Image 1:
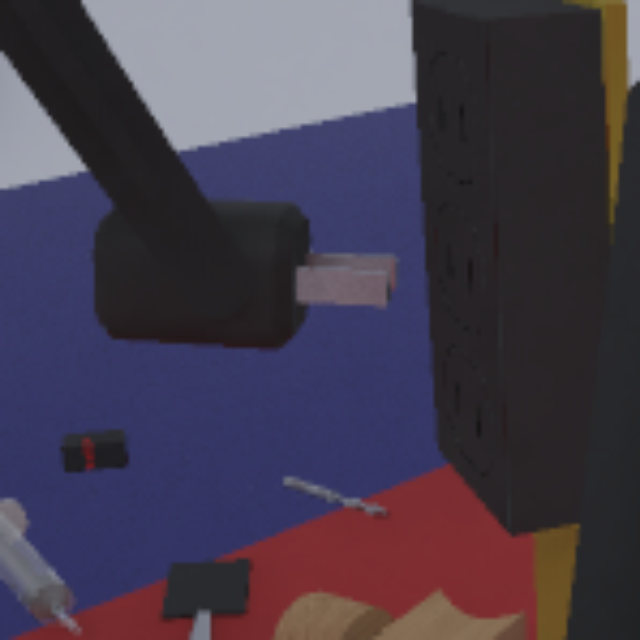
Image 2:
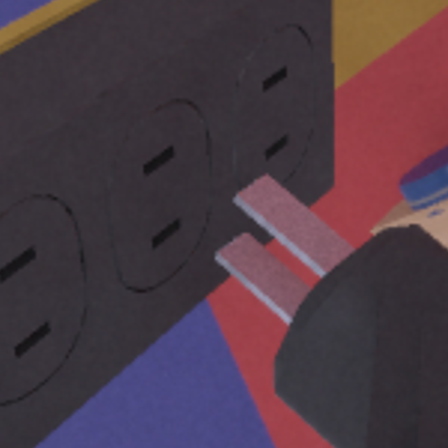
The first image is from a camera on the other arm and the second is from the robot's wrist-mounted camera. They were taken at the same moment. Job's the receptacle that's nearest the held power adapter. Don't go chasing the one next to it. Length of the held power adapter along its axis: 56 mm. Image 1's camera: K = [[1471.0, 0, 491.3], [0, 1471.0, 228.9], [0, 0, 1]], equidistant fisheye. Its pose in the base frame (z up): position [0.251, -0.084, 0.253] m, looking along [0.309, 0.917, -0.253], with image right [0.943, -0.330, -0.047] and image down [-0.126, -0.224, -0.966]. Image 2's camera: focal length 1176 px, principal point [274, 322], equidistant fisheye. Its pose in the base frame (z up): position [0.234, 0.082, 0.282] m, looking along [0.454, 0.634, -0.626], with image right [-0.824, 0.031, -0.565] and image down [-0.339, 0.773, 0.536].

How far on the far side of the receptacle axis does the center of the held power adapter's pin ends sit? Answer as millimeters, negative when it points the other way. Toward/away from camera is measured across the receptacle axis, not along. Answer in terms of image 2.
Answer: -0.9
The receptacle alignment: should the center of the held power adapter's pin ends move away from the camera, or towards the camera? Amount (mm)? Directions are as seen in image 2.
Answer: Away, 0.9 mm
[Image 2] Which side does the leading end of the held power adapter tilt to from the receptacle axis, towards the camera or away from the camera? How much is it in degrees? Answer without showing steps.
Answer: Towards, 11°
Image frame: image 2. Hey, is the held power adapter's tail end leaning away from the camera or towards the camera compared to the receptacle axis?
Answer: Away
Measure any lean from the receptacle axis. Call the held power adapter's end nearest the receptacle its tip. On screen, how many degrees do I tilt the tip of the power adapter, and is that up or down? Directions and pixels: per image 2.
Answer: 20°, down
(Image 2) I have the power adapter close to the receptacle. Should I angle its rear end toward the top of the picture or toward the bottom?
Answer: Top
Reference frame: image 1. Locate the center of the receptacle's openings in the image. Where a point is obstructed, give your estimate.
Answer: [460, 268]
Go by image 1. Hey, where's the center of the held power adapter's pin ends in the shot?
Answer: [393, 281]
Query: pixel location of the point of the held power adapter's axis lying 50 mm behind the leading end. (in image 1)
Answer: [137, 267]
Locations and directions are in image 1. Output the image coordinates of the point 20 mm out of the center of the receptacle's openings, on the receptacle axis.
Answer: [359, 282]
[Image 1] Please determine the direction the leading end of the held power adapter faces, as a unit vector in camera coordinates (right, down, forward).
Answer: [1.00, 0.05, -0.03]
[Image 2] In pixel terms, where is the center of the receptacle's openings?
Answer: [162, 197]
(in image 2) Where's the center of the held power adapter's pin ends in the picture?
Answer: [238, 215]
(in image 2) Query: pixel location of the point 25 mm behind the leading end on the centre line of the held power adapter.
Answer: [371, 331]
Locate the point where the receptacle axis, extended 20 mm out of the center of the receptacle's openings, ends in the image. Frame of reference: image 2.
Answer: [275, 239]
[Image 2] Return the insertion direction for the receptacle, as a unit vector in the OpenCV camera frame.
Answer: [-0.82, -0.34, 0.45]
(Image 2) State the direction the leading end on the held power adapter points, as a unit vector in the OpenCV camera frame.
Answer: [-0.72, -0.65, 0.24]
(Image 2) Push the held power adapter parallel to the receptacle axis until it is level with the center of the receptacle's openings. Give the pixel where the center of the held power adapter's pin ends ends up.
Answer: [162, 188]
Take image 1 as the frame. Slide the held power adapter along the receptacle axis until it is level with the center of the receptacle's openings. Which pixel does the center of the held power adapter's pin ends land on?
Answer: [462, 271]
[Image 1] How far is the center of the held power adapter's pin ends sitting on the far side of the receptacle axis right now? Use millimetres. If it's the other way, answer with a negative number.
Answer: -1.5
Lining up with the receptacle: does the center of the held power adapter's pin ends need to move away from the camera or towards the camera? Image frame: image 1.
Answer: Away
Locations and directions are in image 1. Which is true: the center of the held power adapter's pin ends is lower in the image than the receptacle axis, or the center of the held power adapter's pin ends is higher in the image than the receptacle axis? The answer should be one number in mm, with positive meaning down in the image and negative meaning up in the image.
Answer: 0.6
